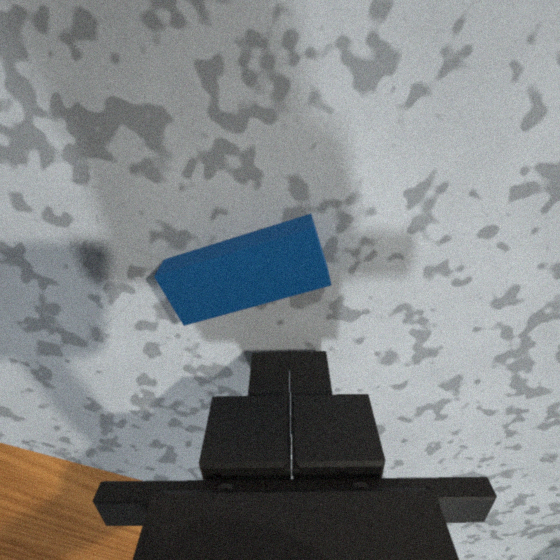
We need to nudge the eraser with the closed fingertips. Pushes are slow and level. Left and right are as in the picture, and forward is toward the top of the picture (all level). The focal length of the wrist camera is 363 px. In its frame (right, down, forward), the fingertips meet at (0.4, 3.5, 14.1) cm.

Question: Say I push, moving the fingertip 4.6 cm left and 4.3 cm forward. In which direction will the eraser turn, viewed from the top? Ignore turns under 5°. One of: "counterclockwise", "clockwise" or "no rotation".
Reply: clockwise

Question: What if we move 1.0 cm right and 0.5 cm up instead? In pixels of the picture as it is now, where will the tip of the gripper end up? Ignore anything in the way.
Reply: (316, 381)
